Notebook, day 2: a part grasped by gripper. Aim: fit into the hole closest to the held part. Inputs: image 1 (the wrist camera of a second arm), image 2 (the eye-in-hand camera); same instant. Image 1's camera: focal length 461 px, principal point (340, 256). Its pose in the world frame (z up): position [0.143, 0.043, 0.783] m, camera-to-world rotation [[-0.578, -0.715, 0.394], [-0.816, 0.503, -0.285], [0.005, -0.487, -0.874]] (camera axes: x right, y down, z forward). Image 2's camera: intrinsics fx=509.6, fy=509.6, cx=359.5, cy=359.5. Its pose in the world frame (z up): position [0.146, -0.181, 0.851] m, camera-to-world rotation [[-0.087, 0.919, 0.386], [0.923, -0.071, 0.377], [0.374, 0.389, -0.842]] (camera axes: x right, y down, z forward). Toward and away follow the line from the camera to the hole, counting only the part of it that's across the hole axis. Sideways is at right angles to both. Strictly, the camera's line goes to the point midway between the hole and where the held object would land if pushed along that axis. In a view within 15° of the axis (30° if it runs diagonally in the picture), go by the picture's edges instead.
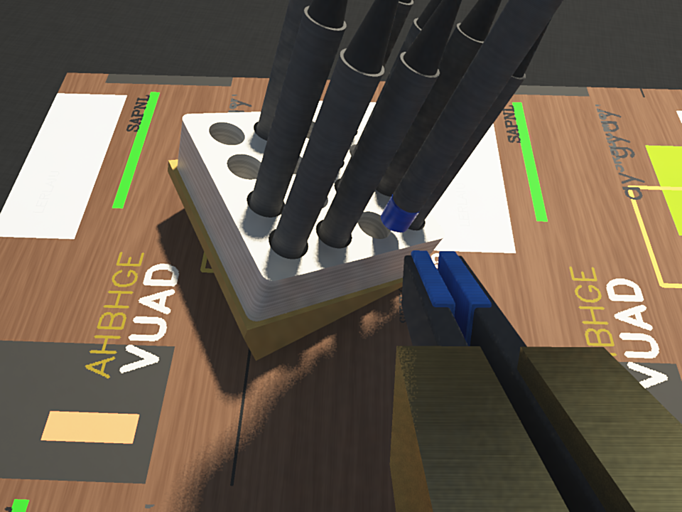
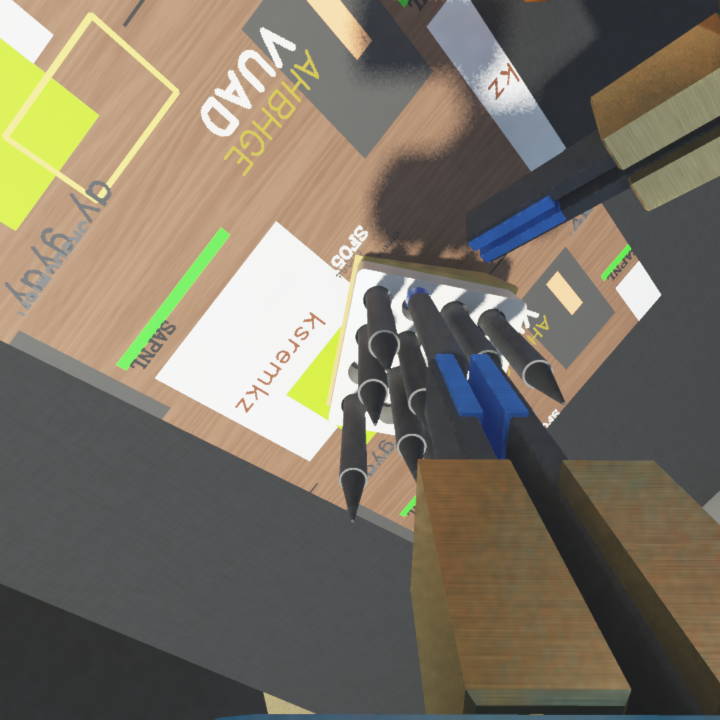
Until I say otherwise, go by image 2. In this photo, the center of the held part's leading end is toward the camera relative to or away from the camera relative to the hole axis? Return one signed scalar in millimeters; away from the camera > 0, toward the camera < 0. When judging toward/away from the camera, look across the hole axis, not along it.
-7

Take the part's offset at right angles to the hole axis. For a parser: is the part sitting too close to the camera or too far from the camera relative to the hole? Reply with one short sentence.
It is too close to the camera.
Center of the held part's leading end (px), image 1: (393, 222)
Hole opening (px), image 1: (374, 224)
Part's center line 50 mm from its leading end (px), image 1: (450, 132)
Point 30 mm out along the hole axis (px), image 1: (402, 177)
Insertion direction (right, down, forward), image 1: [-0.34, 0.61, 0.72]
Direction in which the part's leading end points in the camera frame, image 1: [-0.34, 0.61, 0.72]
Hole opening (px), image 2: (416, 307)
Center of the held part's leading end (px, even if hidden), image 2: (417, 298)
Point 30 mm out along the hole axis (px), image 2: (422, 321)
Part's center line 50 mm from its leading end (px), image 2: (429, 323)
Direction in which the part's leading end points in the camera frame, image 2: [0.00, -0.34, 0.94]
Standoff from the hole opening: 9 mm
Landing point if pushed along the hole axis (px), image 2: (415, 295)
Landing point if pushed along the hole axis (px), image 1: (385, 235)

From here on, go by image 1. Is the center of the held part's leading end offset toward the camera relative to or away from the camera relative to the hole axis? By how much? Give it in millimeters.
Toward, 3 mm

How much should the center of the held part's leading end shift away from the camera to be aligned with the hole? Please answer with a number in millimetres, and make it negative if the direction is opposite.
3
